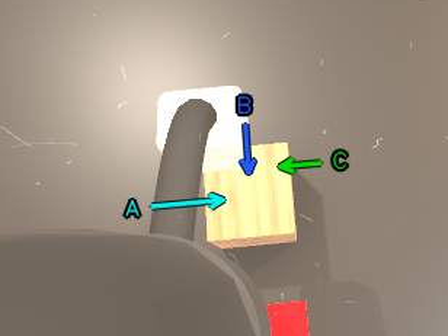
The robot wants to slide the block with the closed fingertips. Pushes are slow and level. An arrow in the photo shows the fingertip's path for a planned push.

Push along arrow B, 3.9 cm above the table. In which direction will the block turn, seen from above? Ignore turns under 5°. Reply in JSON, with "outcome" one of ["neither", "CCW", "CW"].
{"outcome": "neither"}
